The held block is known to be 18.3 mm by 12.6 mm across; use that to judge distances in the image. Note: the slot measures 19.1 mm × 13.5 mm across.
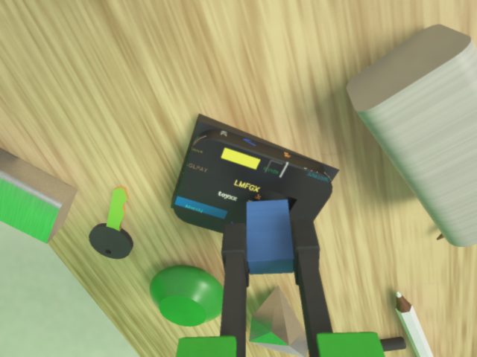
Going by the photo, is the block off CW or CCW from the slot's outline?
It's off 26° CCW.
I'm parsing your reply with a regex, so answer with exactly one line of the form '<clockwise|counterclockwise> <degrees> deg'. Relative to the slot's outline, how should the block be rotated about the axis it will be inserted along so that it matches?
clockwise 26 deg
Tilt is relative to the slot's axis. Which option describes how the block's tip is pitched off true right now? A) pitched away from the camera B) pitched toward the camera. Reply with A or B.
B
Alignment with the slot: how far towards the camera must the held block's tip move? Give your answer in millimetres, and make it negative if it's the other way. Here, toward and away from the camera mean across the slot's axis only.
-2.6
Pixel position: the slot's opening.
(273, 203)
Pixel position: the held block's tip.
(267, 208)
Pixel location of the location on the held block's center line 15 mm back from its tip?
(269, 236)
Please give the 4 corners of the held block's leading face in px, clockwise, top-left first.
(246, 201), (287, 199), (287, 215), (248, 217)
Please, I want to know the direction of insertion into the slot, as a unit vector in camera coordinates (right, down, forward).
[0.04, -0.57, 0.82]
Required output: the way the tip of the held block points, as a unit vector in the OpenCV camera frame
[0.01, -0.75, 0.66]
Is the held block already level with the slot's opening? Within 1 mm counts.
no
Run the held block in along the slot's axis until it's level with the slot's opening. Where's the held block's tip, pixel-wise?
(267, 199)
